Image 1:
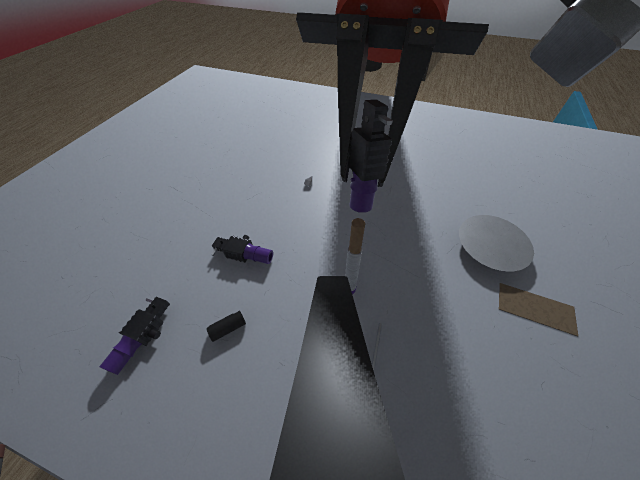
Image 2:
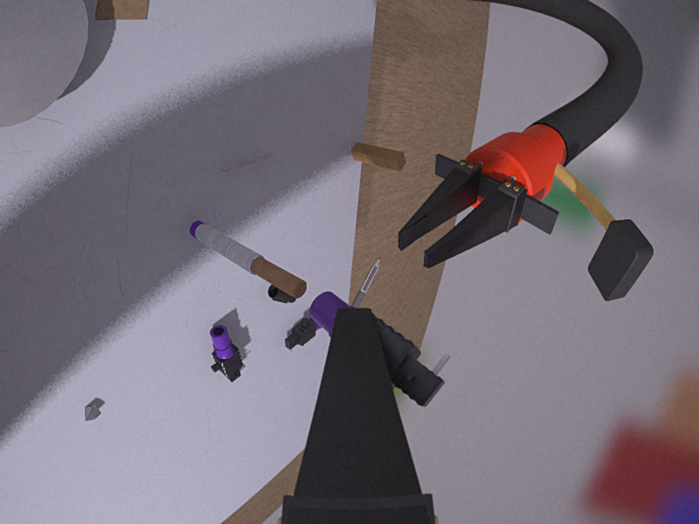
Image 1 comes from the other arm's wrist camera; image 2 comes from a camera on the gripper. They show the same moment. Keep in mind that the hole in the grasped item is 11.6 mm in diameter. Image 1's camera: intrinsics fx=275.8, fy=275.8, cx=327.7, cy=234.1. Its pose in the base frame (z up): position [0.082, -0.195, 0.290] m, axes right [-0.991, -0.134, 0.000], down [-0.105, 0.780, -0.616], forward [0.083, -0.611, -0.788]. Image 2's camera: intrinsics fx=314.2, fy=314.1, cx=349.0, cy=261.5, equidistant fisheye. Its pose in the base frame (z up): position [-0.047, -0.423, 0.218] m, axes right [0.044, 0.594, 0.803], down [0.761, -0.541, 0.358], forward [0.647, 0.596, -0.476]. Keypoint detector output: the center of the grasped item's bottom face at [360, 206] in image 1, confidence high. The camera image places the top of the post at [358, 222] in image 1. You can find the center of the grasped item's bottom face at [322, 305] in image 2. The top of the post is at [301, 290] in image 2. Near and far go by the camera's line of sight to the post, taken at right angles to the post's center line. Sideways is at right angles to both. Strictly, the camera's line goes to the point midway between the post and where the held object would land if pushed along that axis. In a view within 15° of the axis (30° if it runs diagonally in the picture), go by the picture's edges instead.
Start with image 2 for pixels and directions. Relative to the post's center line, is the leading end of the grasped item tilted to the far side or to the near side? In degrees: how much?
far side, 6.9°
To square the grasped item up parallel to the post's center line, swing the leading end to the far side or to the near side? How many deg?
near side, 6.9°
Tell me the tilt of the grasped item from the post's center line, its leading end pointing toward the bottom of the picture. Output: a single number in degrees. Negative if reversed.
-8.7
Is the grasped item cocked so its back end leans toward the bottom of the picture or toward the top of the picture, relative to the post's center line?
down
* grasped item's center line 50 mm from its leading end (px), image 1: [370, 143]
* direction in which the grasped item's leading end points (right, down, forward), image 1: [-0.04, 0.75, 0.66]
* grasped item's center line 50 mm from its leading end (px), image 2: [392, 362]
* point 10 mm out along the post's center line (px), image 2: [314, 297]
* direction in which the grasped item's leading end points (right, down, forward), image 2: [-0.67, -0.44, 0.59]
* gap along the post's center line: 17 mm
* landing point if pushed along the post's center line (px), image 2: [298, 291]
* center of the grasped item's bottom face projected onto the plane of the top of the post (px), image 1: [358, 220]
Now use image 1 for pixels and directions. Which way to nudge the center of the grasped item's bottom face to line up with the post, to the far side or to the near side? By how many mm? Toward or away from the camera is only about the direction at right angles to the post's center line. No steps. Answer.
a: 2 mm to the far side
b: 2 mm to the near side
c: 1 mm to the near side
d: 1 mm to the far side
b
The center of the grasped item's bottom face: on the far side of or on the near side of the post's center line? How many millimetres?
far side, 2 mm
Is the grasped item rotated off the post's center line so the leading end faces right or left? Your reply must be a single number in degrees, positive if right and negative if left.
-0.7
